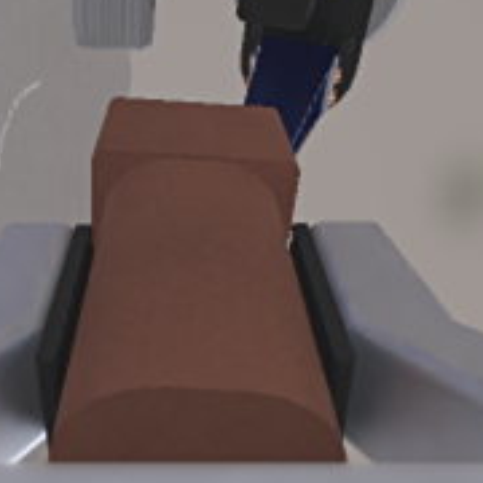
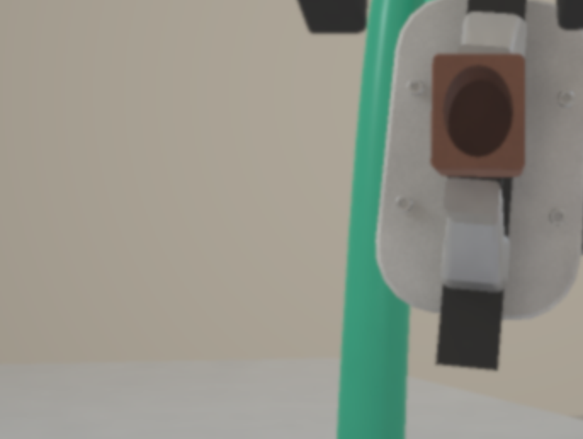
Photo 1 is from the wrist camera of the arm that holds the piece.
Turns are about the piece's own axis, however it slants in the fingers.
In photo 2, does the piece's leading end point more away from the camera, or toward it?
Toward
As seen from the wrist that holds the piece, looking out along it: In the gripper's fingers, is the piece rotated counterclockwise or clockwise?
Clockwise
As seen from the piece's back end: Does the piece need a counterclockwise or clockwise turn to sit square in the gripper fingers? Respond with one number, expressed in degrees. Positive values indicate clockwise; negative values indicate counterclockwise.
-4
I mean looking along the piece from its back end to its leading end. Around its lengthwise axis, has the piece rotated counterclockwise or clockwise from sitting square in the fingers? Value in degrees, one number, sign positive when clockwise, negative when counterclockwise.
4
